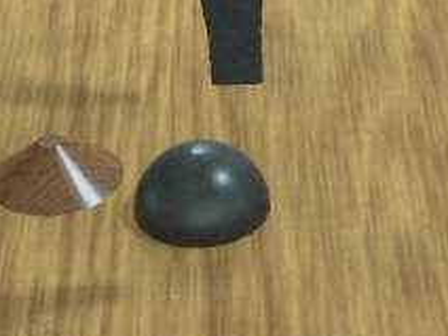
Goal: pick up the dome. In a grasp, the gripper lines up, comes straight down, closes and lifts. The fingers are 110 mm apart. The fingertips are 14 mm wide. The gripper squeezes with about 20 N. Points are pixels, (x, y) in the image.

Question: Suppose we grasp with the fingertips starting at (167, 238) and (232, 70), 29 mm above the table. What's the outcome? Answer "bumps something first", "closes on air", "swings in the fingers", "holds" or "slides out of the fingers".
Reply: closes on air
